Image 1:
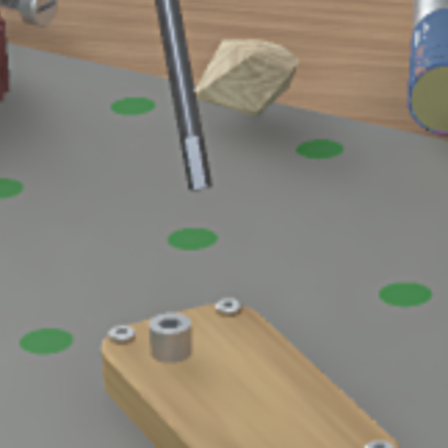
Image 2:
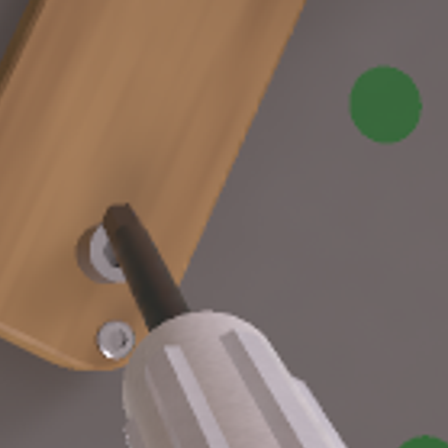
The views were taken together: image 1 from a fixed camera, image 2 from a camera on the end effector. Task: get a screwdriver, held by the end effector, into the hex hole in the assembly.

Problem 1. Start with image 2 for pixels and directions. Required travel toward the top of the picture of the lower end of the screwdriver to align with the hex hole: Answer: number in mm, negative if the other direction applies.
-3.8

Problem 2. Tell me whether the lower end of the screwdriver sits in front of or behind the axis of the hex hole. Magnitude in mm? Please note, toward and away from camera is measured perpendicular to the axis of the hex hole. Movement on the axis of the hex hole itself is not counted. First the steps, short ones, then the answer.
Image 2: tip at [119, 220], hex hole at [119, 250]
Image 1: tip at [200, 189], hex hole at [170, 323]
Let g be the gap along the axis, d the offset away from image 2's camera, and s the offset downward in image 2
s ≈ -3.8 mm
In image 2 it looks 0.7 mm out along the axis: 0.31 g + 0.95 d + 0.02 s = 0.7
In image 1 it looks 25.2 mm out along the axis: 0.88 g - 0.41 d + 0.23 s = 25.2
Solving: g = 26.0 mm, d = -7.7 mm
Final answer: 7.7 mm in front

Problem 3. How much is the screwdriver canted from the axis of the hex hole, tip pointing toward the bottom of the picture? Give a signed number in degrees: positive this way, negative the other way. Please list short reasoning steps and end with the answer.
Tip at [119, 220]
50 mm back along its center line: [188, 359]
If it were straight, that would be at [287, 181]
The difference has a component of 155.2 px toward the bottom of the picture
At about 10.72 px/mm, that's 155.2 / 10.72 = 14.5 mm
Its back end leans asin(14.5 / 50) = 17° that way, so its tip points toward the top of the picture
Final answer: -17

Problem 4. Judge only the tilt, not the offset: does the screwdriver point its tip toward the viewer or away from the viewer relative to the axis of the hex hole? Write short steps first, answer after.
Tip at [119, 220]
50 mm back along its center line: [188, 359]
If it were straight, that would be at [287, 181]
The difference has a component of 117.8 px toward the viewer
At about 10.12 px/mm, that's 117.8 / 10.12 = 11.6 mm
Its back end leans asin(11.6 / 50) = 13° that way, so its tip points away from the viewer
Final answer: away

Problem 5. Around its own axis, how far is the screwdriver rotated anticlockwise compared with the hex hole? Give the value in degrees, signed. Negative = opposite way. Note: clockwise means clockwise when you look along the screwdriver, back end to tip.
+5
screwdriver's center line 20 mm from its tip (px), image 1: [182, 84]
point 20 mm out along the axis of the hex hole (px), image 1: [165, 230]
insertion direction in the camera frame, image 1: [0.06, 0.82, 0.57]
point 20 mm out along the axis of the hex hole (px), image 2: [170, 241]
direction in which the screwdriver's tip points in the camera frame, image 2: [-0.01, -0.28, 0.96]
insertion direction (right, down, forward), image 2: [-0.19, 0.06, 0.98]
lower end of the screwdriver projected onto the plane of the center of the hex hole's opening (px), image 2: [59, 233]
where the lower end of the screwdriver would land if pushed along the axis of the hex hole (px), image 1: [205, 309]
